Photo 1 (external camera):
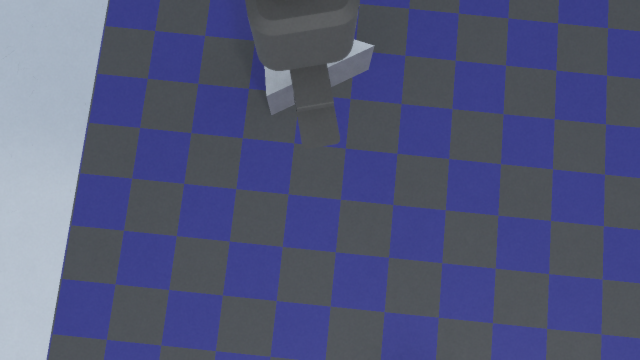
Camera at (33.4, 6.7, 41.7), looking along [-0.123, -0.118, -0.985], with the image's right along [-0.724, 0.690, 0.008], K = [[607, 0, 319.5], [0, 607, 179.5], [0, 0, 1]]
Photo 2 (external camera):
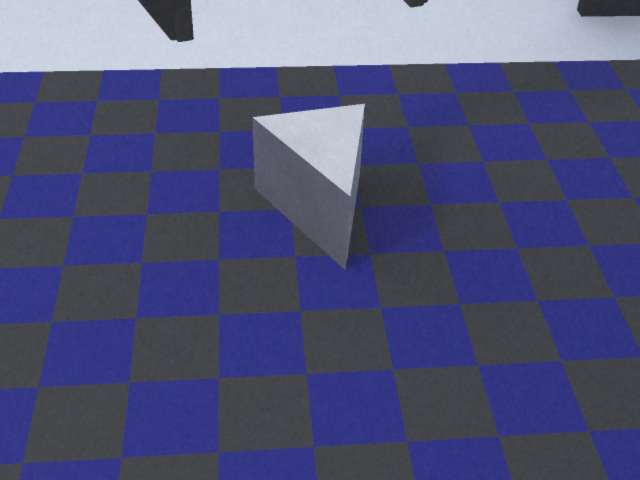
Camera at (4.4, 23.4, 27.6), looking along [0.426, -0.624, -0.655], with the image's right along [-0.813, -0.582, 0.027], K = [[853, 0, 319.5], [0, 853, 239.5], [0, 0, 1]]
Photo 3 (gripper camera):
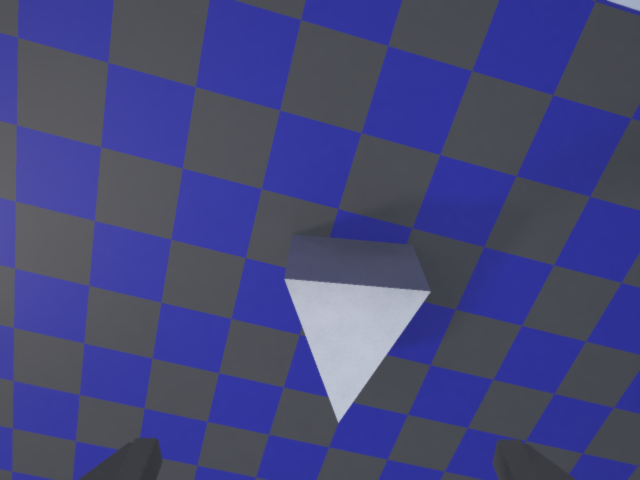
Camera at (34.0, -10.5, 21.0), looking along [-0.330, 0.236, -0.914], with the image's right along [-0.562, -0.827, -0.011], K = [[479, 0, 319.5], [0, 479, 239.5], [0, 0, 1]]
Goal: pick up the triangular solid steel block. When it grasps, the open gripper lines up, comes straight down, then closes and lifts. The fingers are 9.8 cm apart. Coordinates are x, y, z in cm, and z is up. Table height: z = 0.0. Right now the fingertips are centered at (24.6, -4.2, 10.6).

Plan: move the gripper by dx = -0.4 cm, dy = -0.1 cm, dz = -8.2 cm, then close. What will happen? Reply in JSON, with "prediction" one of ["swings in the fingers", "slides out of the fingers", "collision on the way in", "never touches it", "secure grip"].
{"prediction": "secure grip"}

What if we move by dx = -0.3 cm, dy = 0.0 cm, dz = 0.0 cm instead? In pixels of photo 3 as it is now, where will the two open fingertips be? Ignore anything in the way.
(167, 455) and (498, 456)

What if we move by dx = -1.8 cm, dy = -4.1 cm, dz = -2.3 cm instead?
(310, 378) and (609, 378)

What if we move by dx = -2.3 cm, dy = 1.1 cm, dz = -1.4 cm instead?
(196, 472) and (482, 473)

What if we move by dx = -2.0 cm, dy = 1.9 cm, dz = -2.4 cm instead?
(180, 451) and (450, 452)

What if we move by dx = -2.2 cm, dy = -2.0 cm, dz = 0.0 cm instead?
(259, 468) and (586, 469)
